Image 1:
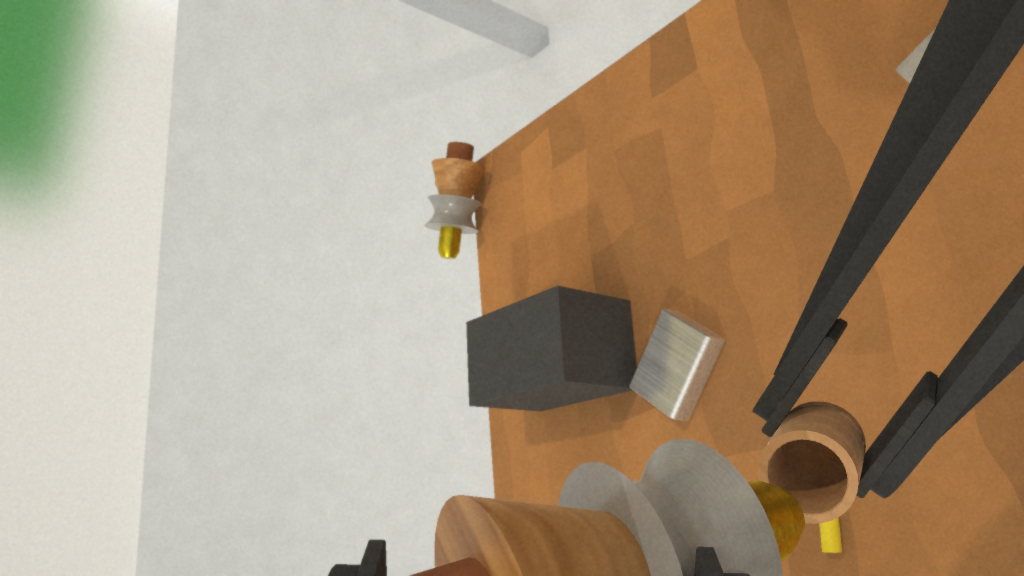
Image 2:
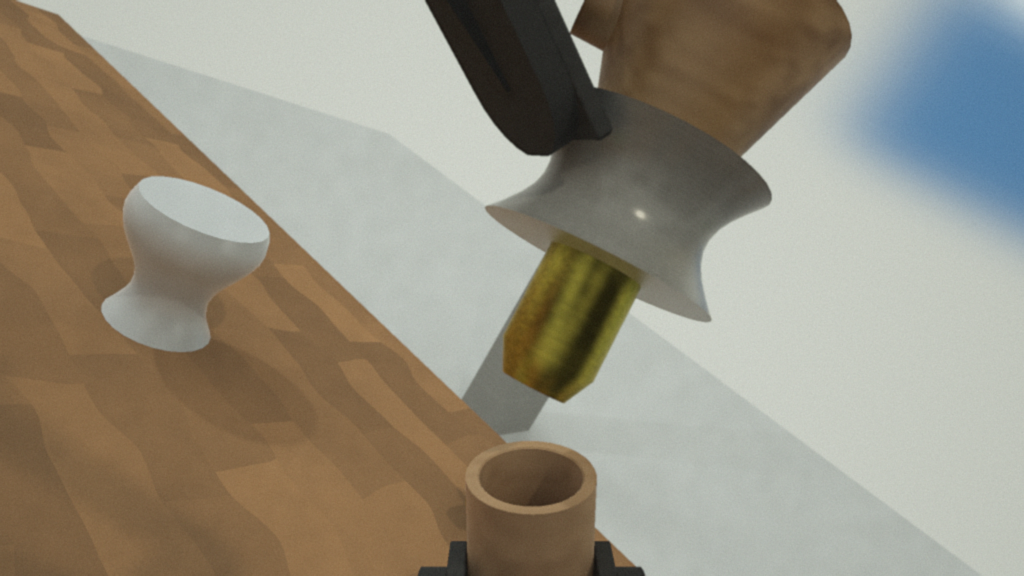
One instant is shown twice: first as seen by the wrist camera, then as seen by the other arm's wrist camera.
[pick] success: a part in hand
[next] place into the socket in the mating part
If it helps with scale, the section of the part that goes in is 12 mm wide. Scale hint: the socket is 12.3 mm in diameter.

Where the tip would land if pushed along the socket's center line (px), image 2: (532, 457)
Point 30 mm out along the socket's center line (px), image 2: (533, 227)
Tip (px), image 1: (783, 513)
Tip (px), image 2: (533, 387)
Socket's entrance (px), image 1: (806, 477)
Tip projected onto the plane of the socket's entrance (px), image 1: (791, 494)
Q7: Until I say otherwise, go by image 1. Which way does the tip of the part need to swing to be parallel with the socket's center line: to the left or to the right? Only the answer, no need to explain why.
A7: Left
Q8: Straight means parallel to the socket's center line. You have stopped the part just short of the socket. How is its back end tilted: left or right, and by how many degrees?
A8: Left, 31.0°
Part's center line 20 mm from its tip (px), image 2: (609, 237)
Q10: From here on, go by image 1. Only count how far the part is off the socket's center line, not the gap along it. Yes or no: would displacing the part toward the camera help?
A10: Yes
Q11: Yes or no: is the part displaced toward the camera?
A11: No
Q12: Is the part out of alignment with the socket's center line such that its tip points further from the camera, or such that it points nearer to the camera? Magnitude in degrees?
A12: 16.5° nearer
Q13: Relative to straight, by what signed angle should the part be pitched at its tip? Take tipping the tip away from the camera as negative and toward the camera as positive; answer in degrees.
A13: -16.5°
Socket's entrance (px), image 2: (531, 474)
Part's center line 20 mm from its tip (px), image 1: (682, 548)
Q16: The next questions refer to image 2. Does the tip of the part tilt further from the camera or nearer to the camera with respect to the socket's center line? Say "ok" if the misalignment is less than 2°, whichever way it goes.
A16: Nearer
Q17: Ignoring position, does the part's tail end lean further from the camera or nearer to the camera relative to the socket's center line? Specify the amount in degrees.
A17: 23.2° further
